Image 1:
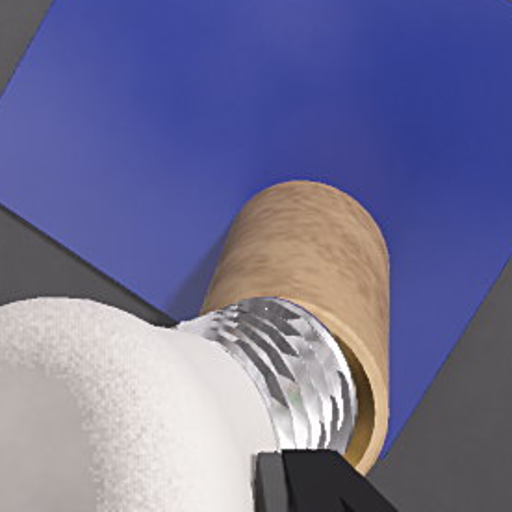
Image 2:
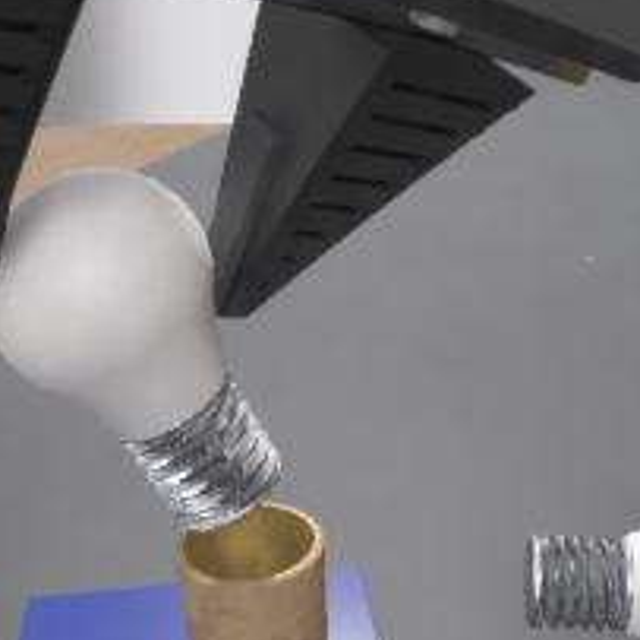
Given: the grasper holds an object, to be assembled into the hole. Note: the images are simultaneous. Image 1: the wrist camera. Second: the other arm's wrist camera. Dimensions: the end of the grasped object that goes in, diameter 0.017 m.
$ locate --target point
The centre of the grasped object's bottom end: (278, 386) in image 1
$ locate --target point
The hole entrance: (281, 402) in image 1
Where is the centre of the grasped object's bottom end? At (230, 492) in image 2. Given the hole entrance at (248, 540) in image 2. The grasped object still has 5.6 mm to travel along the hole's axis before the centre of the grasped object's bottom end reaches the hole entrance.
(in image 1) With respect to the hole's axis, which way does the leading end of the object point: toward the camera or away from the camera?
away
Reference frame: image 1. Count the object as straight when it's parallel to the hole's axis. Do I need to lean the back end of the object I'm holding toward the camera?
No.
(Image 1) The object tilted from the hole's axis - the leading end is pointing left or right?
right
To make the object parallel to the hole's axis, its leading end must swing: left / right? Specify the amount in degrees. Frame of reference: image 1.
23° left
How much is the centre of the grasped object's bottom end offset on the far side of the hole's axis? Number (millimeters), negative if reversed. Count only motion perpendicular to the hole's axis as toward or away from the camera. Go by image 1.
-4.4
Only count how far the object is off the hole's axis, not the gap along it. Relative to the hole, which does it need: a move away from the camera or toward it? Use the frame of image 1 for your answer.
away
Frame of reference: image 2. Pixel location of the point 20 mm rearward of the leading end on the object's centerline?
(158, 379)
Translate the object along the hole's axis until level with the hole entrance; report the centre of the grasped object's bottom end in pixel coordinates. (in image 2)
(234, 526)
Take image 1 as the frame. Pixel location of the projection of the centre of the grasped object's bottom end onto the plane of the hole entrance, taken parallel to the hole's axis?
(284, 358)
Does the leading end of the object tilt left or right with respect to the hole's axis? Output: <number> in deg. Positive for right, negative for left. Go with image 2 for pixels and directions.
23
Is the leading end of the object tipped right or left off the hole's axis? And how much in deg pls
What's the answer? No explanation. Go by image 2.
23° right
